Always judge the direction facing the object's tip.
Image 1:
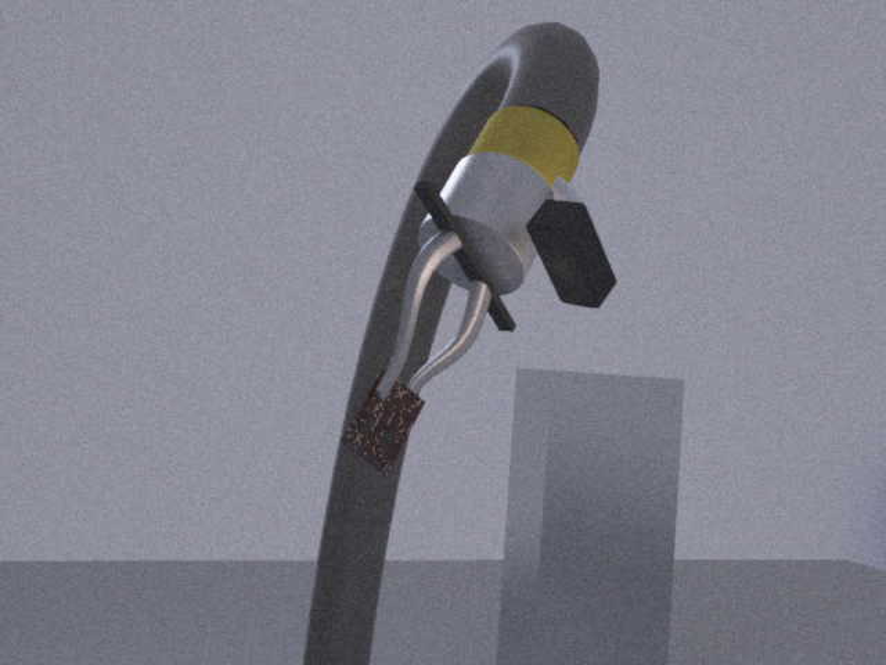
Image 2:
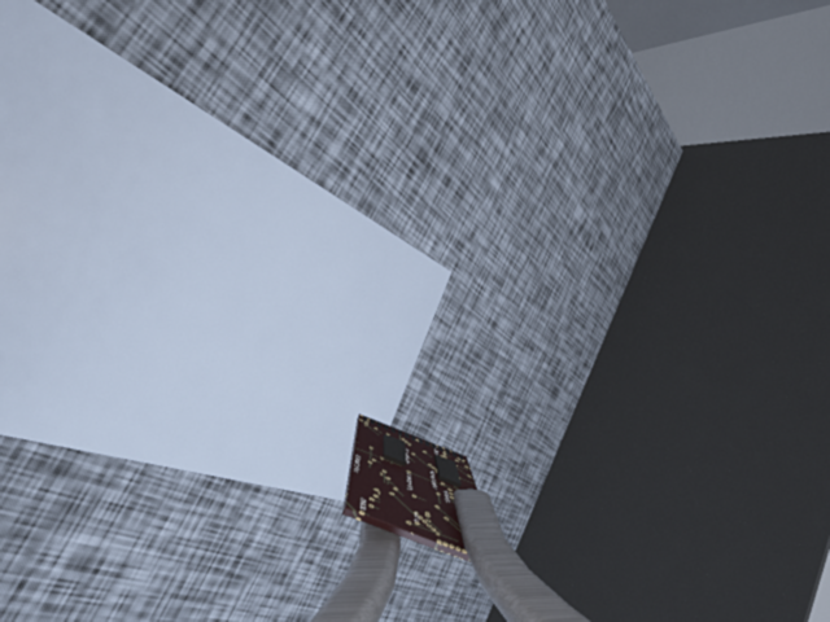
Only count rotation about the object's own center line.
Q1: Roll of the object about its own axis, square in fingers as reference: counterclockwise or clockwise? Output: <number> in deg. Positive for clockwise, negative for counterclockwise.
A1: -24
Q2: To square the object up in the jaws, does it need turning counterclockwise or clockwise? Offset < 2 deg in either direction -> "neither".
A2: Clockwise
